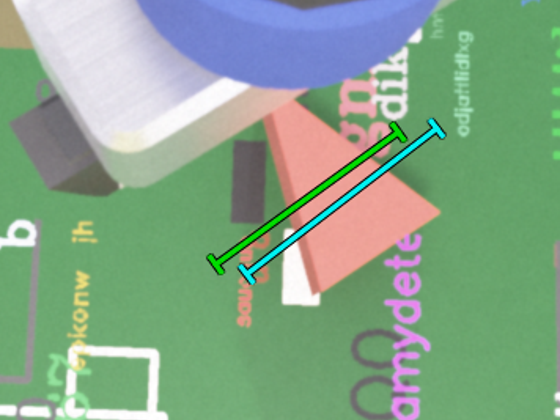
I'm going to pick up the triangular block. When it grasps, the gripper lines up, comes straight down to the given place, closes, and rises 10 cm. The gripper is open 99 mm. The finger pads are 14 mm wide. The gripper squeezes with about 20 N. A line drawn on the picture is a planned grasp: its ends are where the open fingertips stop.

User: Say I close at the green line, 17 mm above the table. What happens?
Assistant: It's held firmly, and lifts cleanly.
